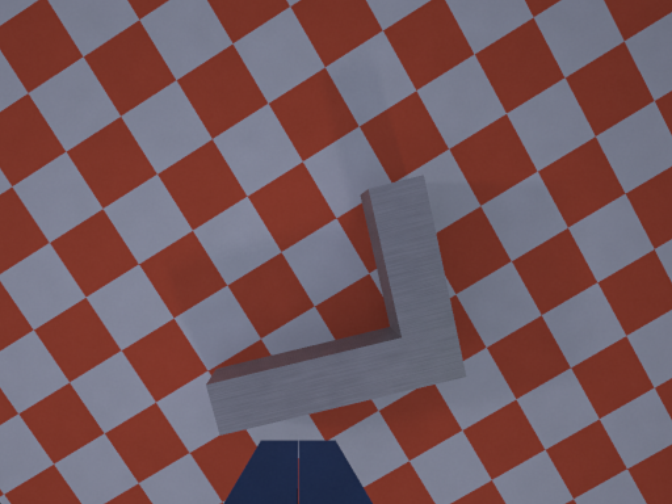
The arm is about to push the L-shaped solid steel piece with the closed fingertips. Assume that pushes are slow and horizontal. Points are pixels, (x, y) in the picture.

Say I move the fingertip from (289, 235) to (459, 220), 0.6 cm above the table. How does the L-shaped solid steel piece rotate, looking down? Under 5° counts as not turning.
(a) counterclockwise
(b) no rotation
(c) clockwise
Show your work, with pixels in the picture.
In the picture, it goes mostly right.
The center of mass is at (359, 330).
The push's line passes above the center of mass.
Pushing right, above the center of mass, turns it clockwise.
Answer: c
